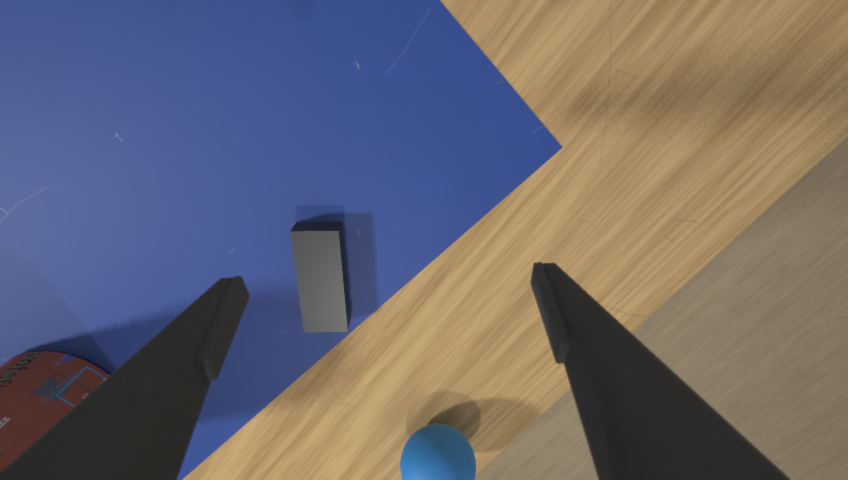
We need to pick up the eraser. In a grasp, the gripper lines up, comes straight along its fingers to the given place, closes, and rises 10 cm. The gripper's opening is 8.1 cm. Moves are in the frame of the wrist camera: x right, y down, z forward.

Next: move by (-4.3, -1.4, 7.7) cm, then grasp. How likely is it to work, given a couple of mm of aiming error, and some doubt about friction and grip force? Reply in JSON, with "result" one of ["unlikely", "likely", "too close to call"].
{"result": "unlikely"}

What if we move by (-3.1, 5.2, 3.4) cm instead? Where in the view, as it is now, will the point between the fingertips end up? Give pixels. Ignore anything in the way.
(312, 412)

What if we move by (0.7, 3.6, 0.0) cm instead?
(415, 406)

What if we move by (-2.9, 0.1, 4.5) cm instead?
(324, 269)

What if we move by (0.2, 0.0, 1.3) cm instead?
(399, 275)
